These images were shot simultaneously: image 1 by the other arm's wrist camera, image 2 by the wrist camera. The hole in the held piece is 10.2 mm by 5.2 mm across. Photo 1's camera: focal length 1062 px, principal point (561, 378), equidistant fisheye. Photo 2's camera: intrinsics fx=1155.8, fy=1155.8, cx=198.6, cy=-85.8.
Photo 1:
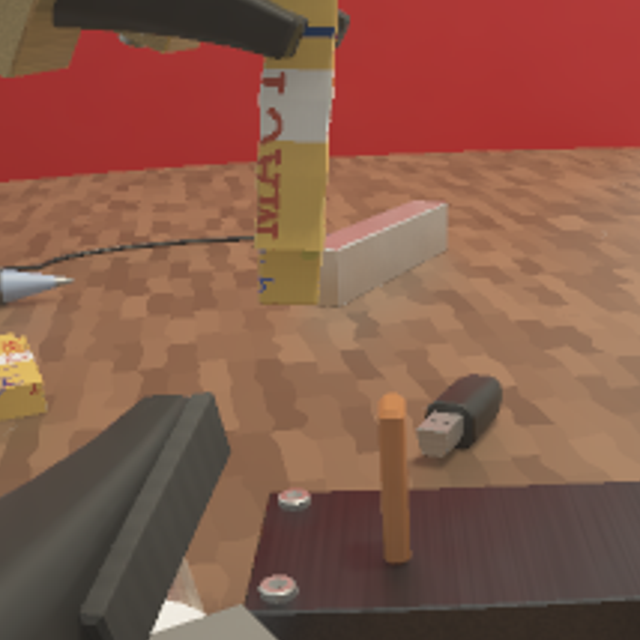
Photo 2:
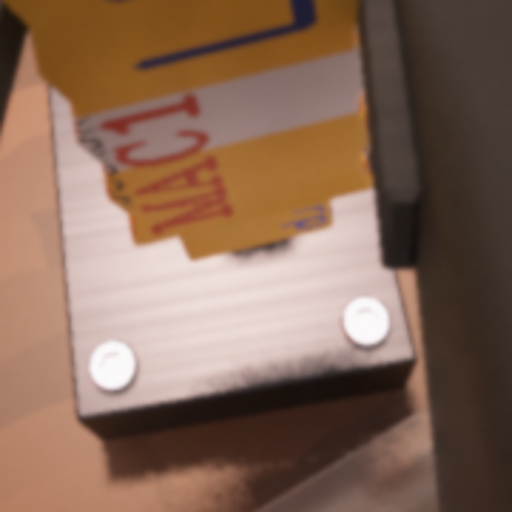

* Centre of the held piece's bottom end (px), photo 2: (251, 200)
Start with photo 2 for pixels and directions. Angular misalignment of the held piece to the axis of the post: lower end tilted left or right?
Right
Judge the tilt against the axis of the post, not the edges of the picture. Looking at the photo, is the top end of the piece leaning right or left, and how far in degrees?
Left, 3°
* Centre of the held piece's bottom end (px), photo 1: (290, 295)
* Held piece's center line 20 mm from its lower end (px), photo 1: (294, 166)
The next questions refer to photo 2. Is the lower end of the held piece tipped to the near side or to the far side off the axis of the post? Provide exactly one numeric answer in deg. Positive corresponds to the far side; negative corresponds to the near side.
-4
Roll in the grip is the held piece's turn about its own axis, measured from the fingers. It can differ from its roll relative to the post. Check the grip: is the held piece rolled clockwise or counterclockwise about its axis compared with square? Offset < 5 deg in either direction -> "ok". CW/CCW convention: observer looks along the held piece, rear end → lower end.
Counterclockwise
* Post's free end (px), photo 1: (391, 401)
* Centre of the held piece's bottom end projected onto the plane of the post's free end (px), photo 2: (258, 250)
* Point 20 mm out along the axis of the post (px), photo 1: (388, 281)
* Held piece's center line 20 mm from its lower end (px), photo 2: (226, 112)
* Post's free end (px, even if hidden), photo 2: (234, 118)
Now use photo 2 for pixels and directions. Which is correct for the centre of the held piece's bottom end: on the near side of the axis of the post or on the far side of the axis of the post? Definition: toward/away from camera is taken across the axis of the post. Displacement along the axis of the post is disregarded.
Near side
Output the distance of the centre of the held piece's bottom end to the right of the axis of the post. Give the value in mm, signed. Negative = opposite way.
0
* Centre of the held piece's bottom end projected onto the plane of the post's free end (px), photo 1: (296, 404)
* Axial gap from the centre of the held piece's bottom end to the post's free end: 18 mm
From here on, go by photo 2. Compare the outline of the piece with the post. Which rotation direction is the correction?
Clockwise
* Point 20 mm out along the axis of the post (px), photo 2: (224, 47)
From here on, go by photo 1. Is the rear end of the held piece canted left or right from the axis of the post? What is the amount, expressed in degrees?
4 deg right
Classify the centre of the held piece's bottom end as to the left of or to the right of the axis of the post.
Left
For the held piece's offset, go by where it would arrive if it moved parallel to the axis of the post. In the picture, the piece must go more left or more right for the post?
More right
